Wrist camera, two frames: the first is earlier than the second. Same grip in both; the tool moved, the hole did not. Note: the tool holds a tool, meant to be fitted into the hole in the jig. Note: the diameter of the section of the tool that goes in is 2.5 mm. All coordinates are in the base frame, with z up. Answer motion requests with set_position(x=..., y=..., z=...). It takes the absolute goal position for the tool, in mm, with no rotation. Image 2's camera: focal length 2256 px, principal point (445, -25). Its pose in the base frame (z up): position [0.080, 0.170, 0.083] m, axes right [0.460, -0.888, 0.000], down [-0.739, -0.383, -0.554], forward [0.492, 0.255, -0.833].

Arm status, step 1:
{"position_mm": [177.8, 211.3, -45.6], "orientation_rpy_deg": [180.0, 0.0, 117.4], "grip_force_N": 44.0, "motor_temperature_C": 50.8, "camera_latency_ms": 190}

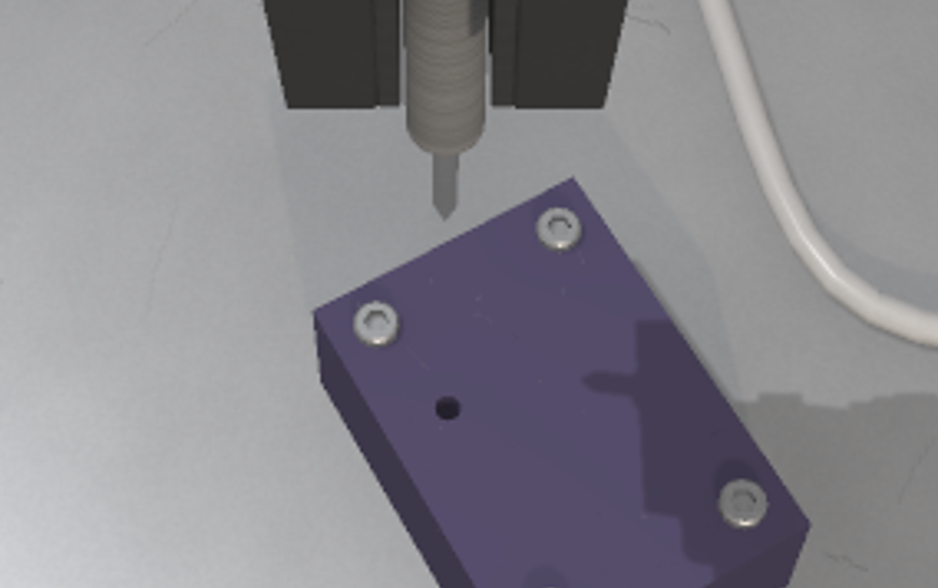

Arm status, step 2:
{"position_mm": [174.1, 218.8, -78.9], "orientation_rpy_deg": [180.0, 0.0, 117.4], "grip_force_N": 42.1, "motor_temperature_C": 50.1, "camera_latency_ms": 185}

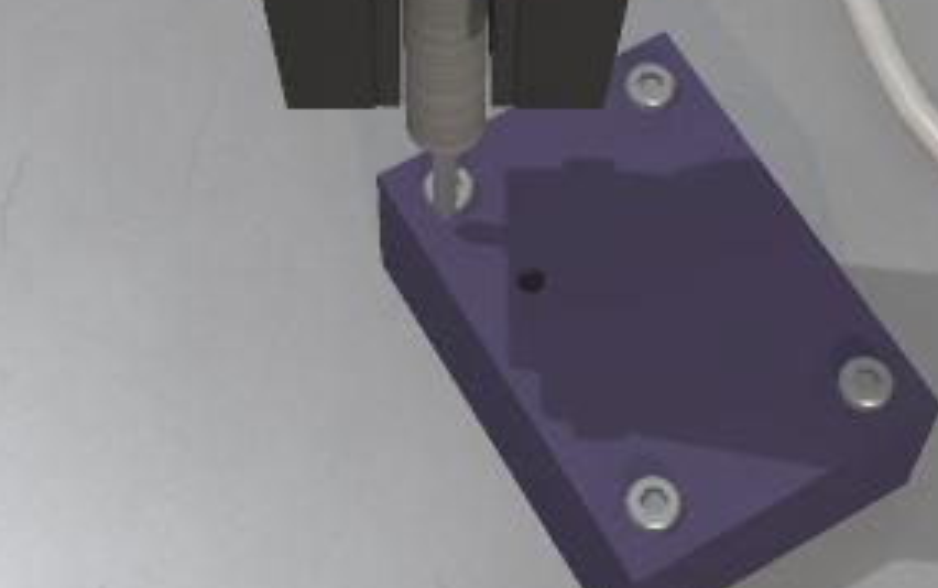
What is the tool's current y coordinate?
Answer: 218.8 mm
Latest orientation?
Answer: [180.0, 0.0, 117.4]
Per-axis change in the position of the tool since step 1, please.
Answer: [-3.7, 7.5, -33.3]
